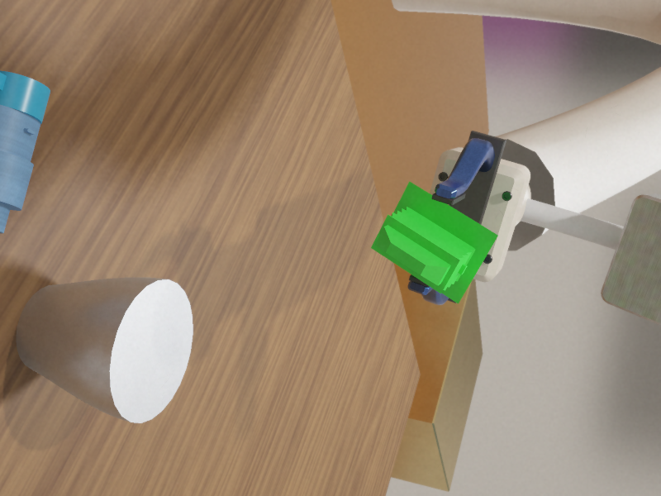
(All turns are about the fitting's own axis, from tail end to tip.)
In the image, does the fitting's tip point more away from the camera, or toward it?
toward

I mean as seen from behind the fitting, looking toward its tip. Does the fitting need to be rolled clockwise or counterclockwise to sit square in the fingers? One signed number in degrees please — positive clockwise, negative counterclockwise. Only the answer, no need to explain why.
13

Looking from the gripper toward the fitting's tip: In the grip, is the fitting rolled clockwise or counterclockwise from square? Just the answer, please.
counterclockwise

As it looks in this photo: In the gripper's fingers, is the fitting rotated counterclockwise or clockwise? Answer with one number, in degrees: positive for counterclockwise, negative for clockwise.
-13
